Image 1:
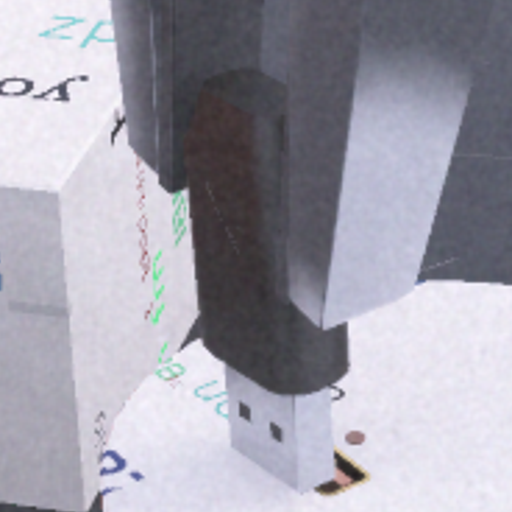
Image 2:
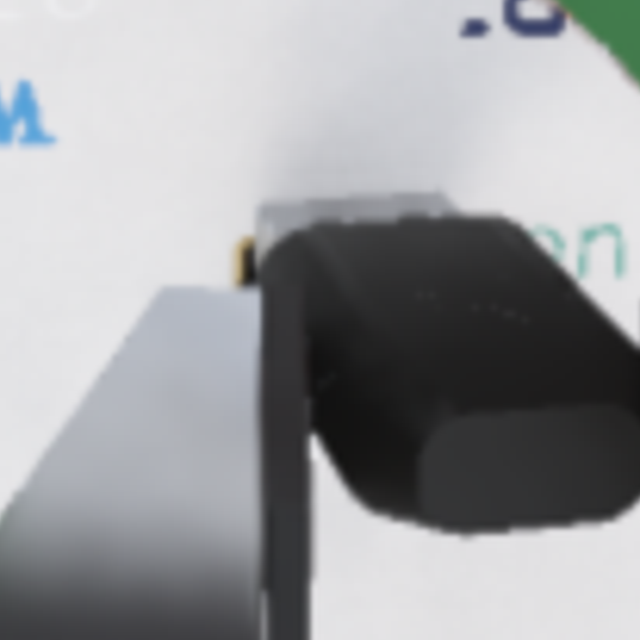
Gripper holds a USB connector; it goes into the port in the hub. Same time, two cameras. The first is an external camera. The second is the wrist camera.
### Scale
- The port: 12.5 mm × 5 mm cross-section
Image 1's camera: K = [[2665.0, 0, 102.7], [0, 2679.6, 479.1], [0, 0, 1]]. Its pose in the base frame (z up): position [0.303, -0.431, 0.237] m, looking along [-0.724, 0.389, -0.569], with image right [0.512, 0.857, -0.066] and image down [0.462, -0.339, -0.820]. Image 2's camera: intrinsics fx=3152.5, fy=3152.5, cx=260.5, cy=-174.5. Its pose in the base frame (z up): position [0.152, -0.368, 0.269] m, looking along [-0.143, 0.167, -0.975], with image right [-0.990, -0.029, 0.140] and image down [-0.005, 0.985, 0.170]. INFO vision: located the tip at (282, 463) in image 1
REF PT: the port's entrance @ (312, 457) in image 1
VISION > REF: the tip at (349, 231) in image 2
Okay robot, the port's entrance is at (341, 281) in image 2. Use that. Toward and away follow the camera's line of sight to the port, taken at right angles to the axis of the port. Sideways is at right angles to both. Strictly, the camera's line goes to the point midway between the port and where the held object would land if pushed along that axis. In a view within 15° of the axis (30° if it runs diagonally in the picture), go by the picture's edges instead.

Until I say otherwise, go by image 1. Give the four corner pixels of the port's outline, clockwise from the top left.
(256, 437), (297, 421), (369, 477), (327, 495)
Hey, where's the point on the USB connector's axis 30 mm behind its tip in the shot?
(262, 190)
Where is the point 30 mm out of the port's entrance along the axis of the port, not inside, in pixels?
(305, 192)
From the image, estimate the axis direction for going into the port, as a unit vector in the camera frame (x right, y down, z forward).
[0.07, 0.82, 0.57]
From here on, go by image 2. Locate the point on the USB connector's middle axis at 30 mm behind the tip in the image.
(480, 400)
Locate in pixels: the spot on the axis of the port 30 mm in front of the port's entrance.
(436, 460)
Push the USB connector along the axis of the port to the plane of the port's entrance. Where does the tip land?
(347, 229)
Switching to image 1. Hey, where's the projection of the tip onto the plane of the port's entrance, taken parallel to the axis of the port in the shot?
(282, 467)
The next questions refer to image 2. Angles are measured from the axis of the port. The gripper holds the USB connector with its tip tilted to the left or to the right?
The tip is tilted to the left.
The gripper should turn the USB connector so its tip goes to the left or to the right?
So the tip goes to the right.
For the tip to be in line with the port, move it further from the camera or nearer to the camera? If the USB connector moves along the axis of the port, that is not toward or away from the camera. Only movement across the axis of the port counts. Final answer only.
Further
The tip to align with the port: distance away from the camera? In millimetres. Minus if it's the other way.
2.8
